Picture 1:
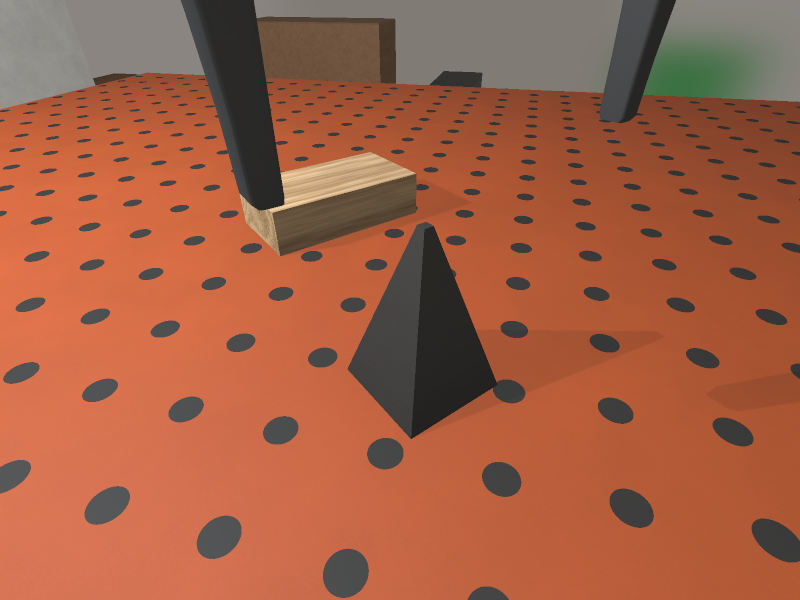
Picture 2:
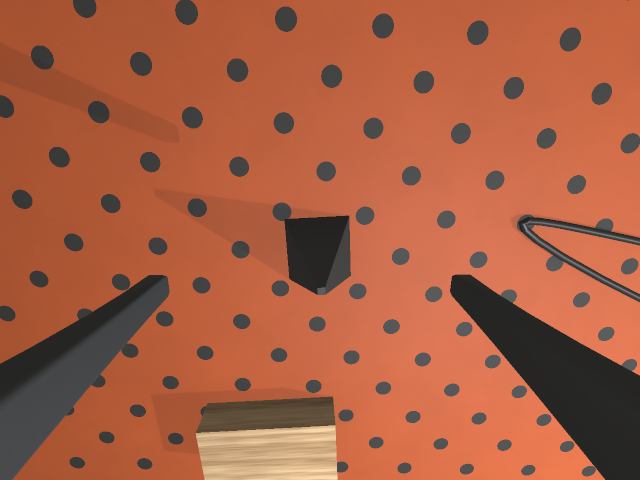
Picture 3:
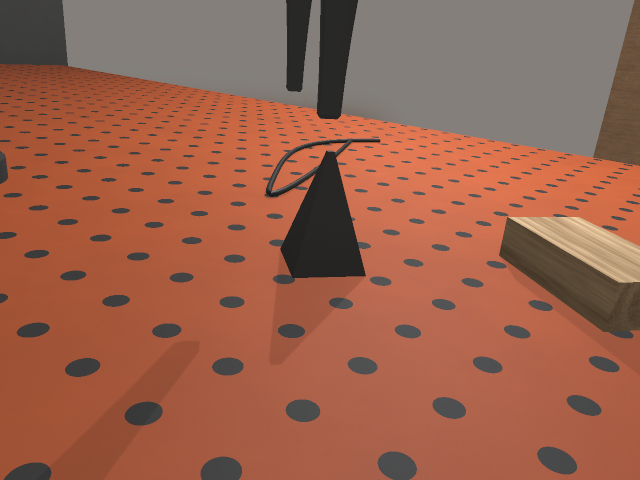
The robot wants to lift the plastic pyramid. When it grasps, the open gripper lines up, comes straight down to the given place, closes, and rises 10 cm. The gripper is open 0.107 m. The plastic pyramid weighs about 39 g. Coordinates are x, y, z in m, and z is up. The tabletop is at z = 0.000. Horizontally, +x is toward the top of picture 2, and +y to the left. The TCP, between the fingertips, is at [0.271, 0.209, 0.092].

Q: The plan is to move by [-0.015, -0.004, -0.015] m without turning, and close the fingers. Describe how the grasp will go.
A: The fingers miss it, and close on air.

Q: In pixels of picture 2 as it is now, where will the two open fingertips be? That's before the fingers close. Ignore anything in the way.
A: [196, 301] and [441, 300]

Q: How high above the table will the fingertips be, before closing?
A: 0.077 m

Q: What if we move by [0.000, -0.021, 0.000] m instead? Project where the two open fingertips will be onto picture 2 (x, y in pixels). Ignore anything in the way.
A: [226, 284] and [505, 283]

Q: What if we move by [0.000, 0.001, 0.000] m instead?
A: [165, 285] and [447, 284]
